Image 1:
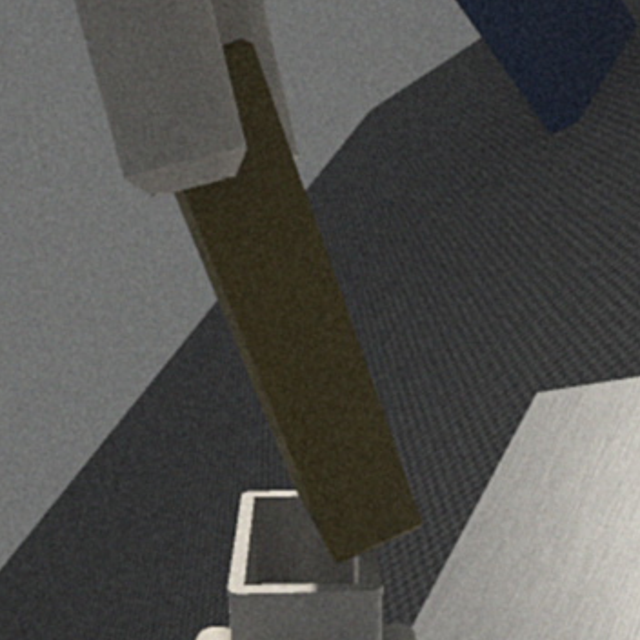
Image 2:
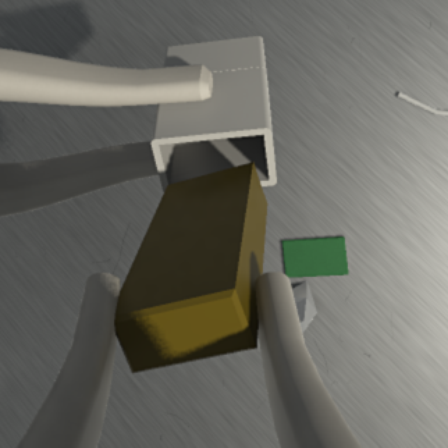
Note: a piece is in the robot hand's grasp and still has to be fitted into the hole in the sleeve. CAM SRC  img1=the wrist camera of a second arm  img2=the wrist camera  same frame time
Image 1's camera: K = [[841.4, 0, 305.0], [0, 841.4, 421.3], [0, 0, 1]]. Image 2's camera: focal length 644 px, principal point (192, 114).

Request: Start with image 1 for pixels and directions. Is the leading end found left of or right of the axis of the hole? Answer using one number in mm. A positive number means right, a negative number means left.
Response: 7
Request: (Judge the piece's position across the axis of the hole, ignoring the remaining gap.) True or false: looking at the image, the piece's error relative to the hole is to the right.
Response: True
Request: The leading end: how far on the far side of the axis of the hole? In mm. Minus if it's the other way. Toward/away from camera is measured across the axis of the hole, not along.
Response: 0
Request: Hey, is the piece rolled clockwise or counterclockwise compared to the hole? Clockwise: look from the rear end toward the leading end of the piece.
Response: Counterclockwise
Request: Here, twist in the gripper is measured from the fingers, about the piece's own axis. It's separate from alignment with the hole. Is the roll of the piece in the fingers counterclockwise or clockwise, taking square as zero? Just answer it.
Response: Counterclockwise
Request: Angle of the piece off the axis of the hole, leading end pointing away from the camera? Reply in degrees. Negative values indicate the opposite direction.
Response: 4
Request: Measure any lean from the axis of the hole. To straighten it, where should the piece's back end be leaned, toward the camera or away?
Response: It should be leaned away from the camera.
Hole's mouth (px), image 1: (304, 535)
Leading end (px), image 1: (355, 511)
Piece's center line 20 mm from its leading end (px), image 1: (303, 375)
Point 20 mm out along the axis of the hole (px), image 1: (301, 390)
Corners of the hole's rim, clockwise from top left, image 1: (253, 496), (353, 494), (366, 582), (243, 585)
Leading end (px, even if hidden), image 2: (217, 192)
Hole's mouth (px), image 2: (215, 162)
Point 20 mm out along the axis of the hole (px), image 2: (213, 221)
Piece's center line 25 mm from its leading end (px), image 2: (205, 241)
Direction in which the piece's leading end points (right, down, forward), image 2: [0.14, -0.29, 0.95]
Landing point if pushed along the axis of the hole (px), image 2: (217, 183)
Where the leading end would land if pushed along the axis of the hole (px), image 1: (355, 535)
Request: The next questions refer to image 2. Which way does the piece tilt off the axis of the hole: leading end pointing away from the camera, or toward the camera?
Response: Away
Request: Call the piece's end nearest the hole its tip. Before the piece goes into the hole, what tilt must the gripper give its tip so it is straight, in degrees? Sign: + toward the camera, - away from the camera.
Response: +18°
